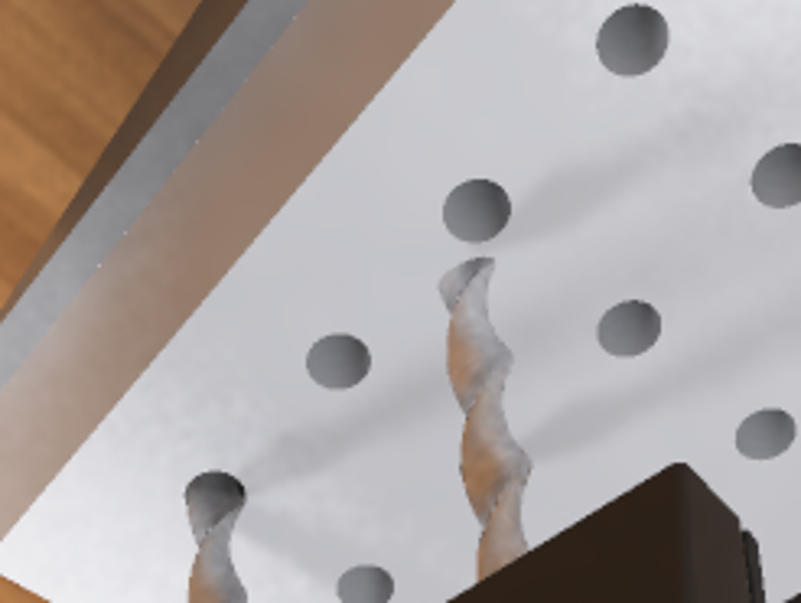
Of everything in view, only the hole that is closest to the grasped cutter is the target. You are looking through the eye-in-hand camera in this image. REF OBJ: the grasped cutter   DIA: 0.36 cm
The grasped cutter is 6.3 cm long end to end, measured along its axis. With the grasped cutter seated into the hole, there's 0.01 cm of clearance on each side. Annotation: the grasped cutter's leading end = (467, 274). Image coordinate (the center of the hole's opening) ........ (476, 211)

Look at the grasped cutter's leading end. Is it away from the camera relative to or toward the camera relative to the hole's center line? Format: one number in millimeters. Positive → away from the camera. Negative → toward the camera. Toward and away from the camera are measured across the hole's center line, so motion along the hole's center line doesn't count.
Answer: +2

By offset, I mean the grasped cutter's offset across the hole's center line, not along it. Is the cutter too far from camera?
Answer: Yes

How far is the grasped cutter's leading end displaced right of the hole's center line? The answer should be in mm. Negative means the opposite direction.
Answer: -1

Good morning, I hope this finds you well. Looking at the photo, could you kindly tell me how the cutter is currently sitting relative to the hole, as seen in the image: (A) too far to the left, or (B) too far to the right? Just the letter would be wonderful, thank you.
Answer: A

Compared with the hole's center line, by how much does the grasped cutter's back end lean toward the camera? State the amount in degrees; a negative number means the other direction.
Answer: -1

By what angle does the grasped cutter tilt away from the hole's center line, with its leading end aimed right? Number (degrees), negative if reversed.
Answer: +1

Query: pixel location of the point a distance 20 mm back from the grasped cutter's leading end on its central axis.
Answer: (503, 509)

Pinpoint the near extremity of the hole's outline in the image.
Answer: (471, 179)

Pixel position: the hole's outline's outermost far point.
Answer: (482, 241)

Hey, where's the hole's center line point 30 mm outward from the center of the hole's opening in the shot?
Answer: (543, 566)

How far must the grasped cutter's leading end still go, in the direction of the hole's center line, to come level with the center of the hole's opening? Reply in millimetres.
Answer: 2 mm

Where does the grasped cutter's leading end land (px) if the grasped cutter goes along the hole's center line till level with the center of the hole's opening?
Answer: (463, 251)

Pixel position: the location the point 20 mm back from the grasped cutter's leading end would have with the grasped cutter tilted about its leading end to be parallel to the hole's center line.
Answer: (507, 503)
